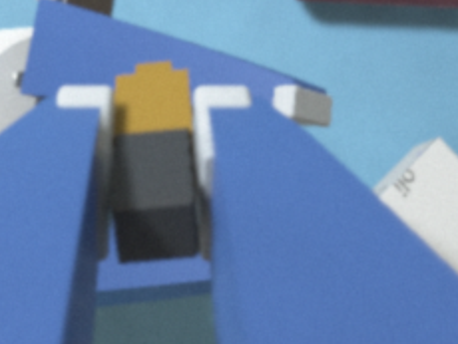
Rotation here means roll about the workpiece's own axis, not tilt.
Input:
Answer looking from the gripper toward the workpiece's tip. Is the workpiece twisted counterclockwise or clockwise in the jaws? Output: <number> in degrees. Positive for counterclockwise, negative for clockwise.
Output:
6
